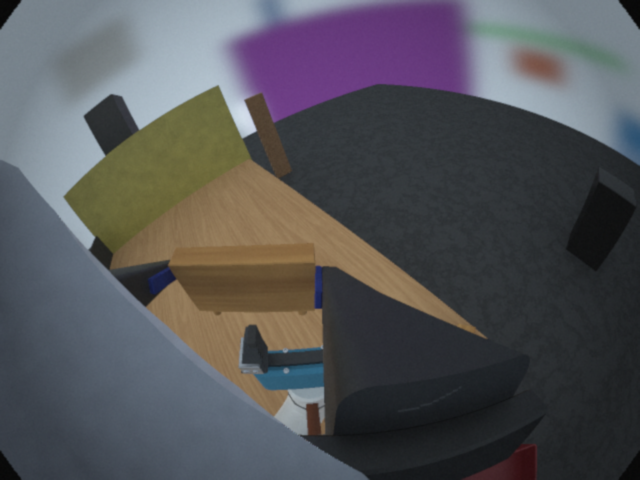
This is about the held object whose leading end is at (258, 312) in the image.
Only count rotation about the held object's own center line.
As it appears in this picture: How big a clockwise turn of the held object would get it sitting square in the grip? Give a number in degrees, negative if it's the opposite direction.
4
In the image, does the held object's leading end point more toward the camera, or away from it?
away
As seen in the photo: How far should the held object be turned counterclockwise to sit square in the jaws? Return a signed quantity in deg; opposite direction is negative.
-4
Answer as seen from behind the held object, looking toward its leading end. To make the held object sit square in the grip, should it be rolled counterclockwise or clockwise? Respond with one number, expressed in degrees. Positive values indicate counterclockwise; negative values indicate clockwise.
-4
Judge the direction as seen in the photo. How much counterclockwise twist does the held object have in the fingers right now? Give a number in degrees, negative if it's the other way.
4
